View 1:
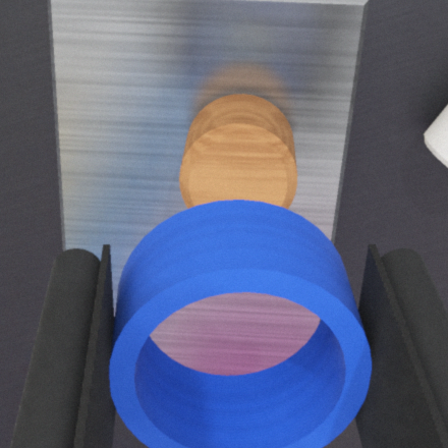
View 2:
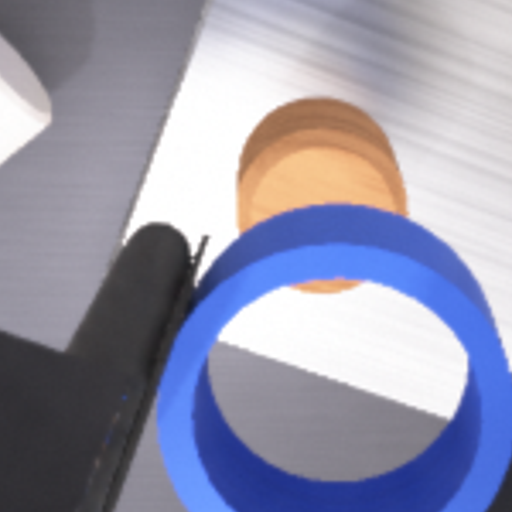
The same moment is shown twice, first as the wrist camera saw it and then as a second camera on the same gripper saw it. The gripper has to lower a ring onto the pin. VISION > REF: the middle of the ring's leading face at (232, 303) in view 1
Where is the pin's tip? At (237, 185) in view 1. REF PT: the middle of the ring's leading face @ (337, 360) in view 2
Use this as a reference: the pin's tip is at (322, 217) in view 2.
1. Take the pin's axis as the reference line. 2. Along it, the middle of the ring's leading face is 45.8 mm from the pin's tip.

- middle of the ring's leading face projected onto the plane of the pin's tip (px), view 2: (319, 226)
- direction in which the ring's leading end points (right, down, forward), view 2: [0.00, -0.25, 0.97]
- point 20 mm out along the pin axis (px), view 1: (235, 231)

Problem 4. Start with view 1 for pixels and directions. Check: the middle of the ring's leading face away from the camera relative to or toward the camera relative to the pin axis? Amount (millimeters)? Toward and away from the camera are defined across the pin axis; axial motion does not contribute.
1.2 mm toward

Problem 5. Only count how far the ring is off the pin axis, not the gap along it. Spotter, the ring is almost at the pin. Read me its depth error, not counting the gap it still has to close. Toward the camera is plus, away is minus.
+1.2 mm
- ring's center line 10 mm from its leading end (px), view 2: (337, 392)
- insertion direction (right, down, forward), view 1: [0.08, -0.56, 0.82]

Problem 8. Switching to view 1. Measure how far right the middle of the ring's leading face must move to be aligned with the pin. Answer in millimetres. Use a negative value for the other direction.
0.0
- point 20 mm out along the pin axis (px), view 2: (330, 268)
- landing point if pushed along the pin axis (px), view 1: (238, 179)

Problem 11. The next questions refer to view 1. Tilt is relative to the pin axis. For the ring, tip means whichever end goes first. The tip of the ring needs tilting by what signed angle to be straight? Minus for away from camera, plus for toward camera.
-3°
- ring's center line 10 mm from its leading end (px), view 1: (236, 344)

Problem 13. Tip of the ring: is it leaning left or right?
Left.

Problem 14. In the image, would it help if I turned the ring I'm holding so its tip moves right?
Yes
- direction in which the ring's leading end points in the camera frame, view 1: [0.00, -0.61, 0.80]

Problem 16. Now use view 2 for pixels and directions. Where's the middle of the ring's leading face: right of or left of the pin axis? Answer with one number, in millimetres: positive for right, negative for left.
-0.6

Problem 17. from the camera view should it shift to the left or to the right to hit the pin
to the right
